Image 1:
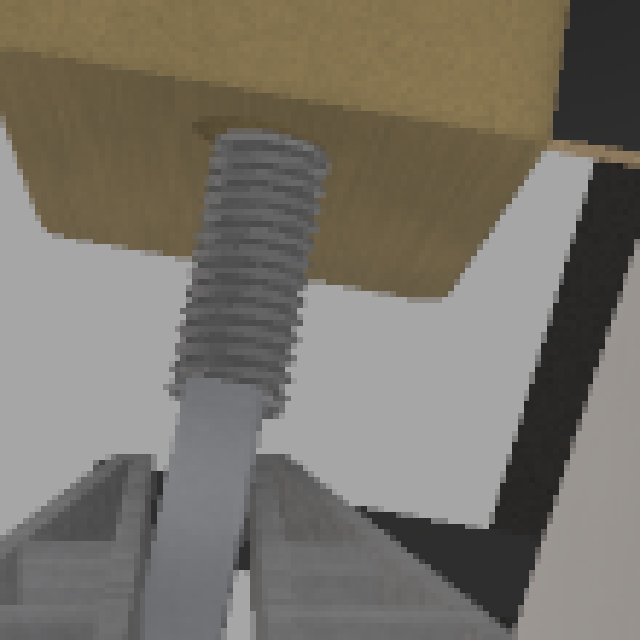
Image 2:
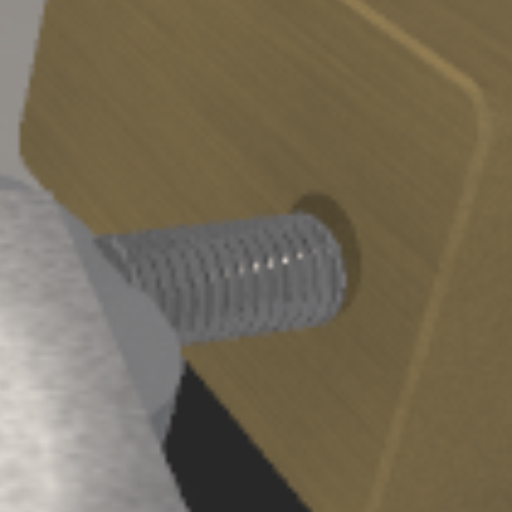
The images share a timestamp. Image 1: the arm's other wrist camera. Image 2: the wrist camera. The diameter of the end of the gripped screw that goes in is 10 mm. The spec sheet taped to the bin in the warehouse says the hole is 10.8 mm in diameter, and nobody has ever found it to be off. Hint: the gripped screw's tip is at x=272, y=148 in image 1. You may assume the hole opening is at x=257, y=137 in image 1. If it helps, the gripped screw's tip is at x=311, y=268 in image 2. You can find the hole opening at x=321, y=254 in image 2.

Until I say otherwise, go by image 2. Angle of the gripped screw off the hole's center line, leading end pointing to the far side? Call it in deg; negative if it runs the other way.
1.9
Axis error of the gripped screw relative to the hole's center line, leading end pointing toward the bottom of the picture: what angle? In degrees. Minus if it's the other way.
-1.0
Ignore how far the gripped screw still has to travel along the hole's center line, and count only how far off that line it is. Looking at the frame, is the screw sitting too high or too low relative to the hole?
Too low
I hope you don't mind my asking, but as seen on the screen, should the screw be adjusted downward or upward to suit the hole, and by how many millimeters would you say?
Upward, 1.1 mm
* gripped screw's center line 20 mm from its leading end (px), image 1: x=229, y=383
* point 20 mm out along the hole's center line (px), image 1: x=214, y=373
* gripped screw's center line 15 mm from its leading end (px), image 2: x=171, y=286
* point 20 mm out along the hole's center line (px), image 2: x=128, y=273
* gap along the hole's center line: 0.7 mm
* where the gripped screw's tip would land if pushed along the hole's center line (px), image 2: x=317, y=267
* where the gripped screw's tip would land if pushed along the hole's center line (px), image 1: x=274, y=140
